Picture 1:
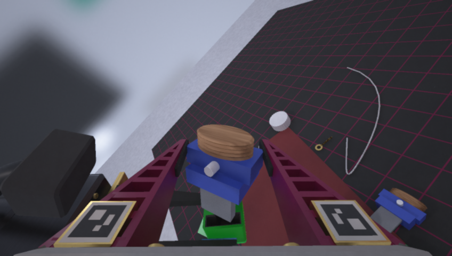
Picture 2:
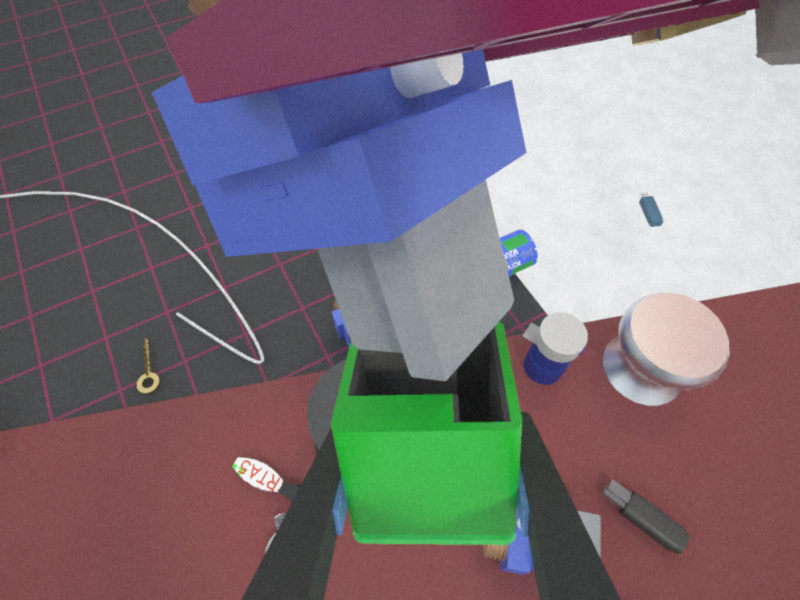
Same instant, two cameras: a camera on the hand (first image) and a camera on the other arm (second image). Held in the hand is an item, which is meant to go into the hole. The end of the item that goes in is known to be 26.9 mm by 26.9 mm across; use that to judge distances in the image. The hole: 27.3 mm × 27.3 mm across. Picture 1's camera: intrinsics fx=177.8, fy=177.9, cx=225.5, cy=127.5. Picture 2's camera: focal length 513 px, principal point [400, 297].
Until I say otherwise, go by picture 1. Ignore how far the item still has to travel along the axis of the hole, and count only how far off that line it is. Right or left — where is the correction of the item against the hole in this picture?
Left
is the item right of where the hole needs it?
yes
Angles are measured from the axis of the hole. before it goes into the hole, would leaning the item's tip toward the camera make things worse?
yes
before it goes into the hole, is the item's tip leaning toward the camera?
yes
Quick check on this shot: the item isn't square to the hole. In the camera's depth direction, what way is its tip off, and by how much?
Toward the camera, 10°
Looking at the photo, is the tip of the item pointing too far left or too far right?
It's pointing too far left.
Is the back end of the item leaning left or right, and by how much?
Right, 11°
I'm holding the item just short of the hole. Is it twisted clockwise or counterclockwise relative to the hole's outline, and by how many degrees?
Clockwise, 31 degrees.
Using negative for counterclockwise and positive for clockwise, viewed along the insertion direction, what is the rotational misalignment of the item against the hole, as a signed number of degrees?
+31°
